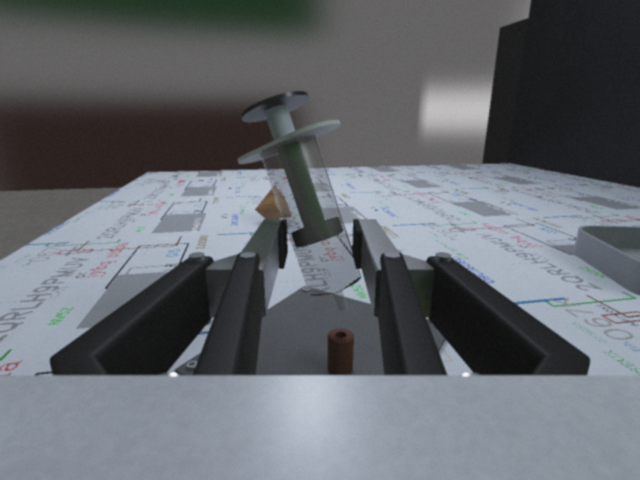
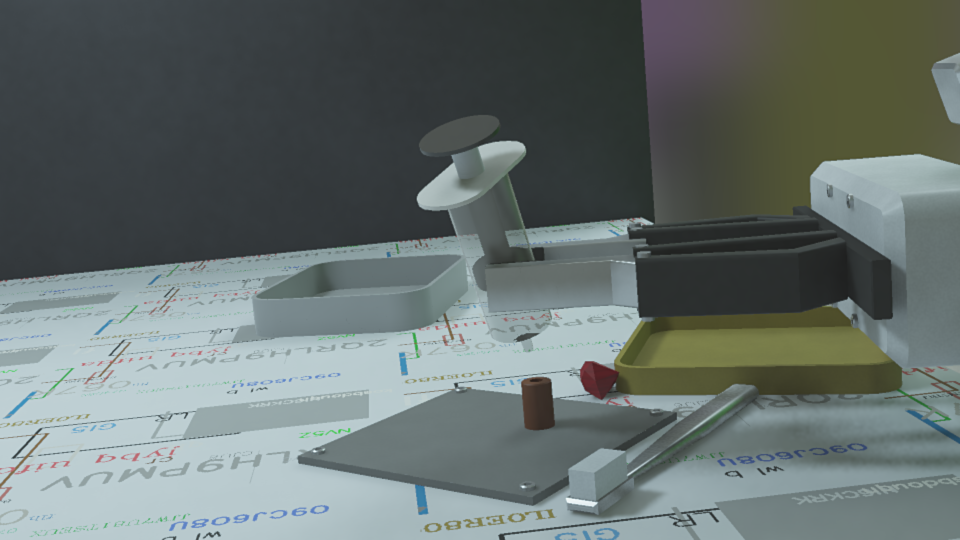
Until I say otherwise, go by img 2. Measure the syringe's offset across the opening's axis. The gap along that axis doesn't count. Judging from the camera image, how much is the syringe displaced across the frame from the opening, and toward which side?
1.7 mm toward the left
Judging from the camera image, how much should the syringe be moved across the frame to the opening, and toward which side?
1.7 mm toward the right
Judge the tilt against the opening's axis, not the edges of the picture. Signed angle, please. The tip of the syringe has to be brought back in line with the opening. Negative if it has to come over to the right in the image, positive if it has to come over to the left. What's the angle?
11°
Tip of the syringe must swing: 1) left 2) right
1
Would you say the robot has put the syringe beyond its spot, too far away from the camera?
Yes
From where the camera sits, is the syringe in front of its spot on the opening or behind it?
behind
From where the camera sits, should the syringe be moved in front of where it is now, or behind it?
in front
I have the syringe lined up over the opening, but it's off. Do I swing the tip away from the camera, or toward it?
Toward the camera.
